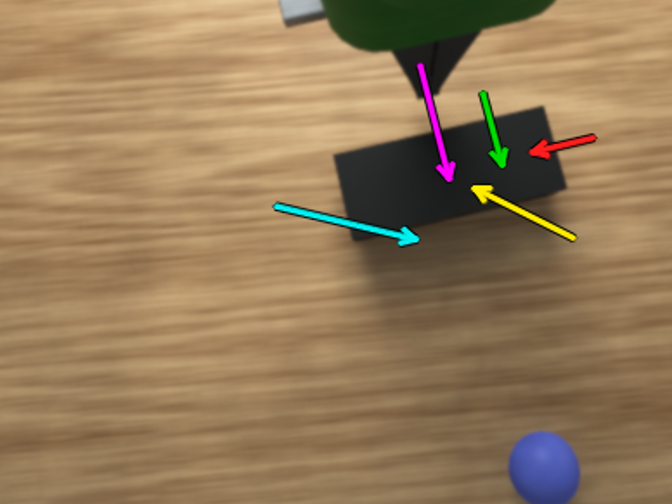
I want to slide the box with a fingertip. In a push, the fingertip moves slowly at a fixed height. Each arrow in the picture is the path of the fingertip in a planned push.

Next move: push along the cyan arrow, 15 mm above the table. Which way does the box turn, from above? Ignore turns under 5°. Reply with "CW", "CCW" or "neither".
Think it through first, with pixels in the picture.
The push goes from (276, 206) to (415, 239).
In the picture, it goes mostly right.
The center of mass is at (447, 175).
The push's line passes below the center of mass.
Pushing right, below the center of mass, turns it counterclockwise.
Answer: CCW
